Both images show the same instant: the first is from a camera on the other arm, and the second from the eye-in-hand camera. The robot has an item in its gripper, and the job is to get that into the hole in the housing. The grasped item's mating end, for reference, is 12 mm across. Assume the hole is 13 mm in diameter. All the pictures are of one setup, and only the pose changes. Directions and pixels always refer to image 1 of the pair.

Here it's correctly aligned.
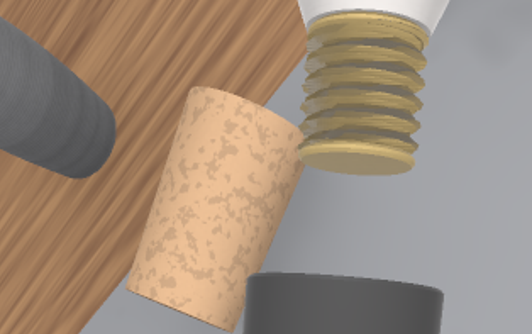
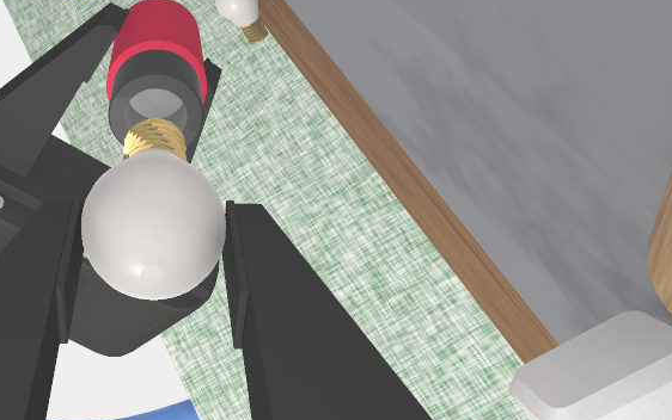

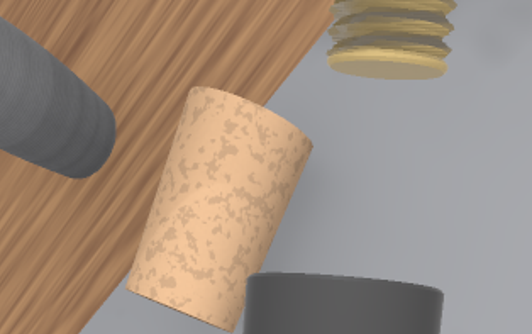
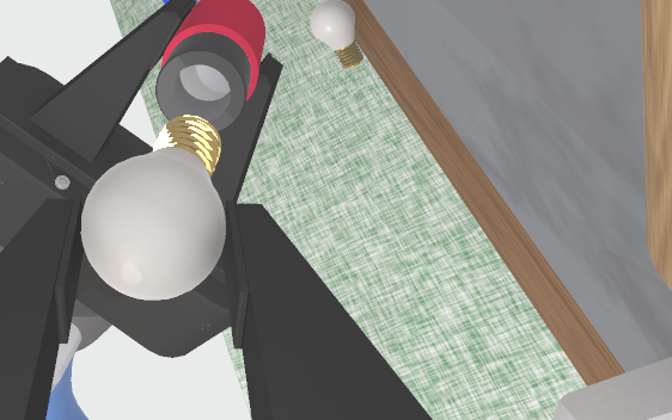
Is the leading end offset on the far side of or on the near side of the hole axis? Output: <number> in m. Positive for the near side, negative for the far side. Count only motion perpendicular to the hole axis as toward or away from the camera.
0.001
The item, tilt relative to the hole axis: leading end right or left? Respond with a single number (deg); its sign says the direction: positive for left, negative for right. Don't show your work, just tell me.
0
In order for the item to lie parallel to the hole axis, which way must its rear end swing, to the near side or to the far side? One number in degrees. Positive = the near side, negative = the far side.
-8
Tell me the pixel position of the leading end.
(386, 70)
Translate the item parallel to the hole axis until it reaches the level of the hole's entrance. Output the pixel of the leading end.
(366, 284)

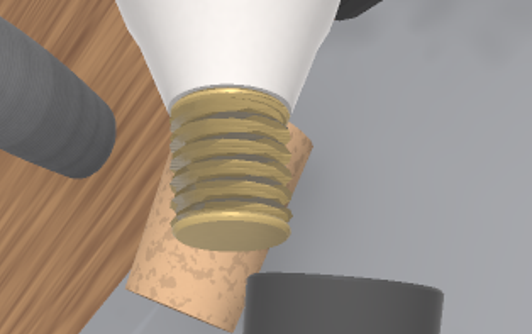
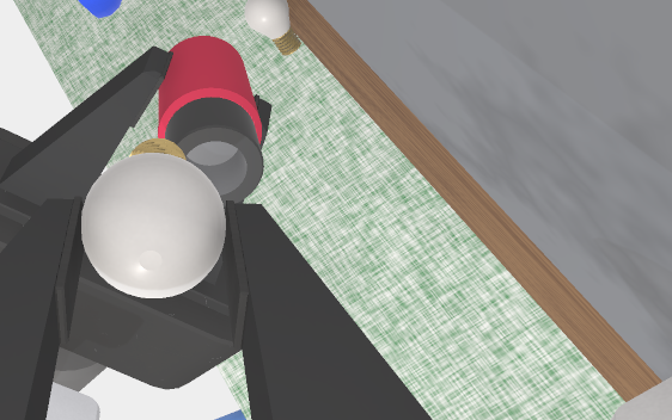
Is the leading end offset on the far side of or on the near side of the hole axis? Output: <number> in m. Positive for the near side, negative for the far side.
0.002
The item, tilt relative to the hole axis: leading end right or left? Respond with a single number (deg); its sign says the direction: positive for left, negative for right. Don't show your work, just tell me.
-5
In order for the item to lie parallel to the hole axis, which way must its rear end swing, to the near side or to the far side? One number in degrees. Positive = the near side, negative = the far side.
9
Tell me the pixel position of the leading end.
(231, 237)
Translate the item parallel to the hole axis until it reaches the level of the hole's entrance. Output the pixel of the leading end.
(229, 271)

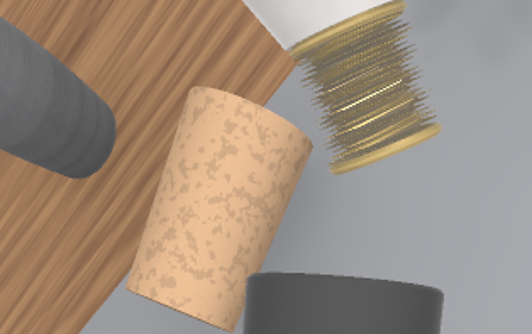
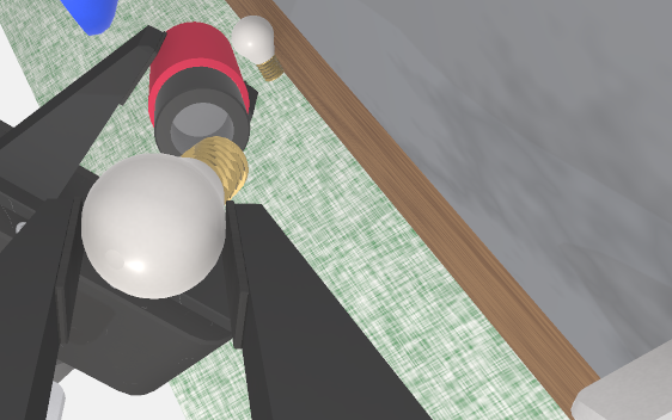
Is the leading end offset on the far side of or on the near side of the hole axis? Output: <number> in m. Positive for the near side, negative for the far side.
-0.001
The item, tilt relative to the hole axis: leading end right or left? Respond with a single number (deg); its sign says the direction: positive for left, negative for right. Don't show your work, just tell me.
-25
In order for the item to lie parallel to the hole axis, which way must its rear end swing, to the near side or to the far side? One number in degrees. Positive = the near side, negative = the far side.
-15
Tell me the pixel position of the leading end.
(386, 153)
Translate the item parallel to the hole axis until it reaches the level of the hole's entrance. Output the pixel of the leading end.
(373, 285)

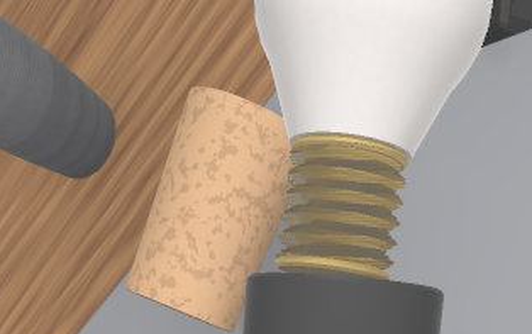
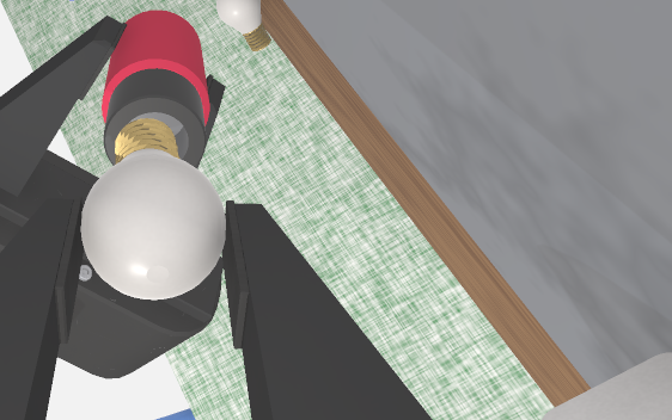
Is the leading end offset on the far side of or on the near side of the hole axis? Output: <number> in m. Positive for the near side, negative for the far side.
0.001
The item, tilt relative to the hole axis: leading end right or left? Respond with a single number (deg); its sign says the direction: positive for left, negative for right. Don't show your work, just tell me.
3
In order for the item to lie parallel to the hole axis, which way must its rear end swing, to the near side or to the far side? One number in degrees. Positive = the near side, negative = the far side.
2
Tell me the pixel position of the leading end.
(331, 275)
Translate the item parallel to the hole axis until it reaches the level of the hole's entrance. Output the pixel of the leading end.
(331, 281)

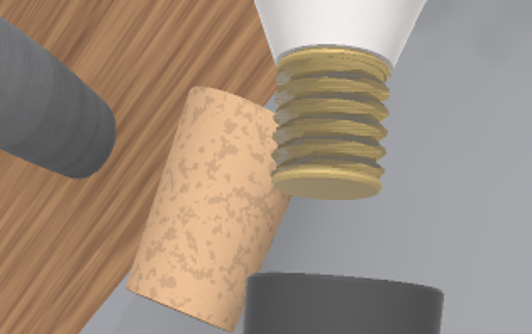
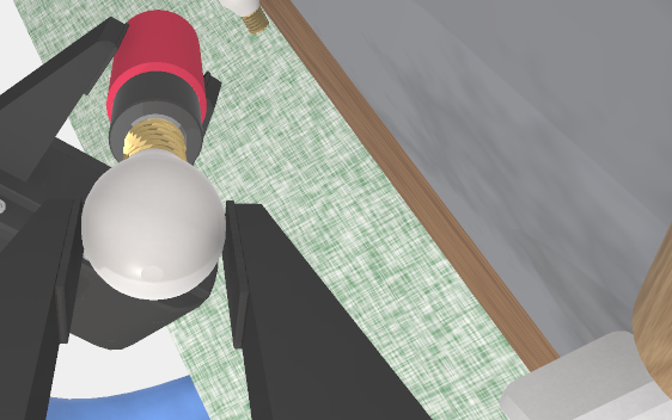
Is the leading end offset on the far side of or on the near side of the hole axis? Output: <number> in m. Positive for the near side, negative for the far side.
-0.005
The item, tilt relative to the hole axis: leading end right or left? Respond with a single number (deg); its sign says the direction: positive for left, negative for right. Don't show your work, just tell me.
-1
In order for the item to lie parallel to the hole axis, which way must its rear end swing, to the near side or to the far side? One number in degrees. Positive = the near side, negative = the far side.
2
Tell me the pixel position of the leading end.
(326, 189)
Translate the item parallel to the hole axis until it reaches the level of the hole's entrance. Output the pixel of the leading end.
(318, 283)
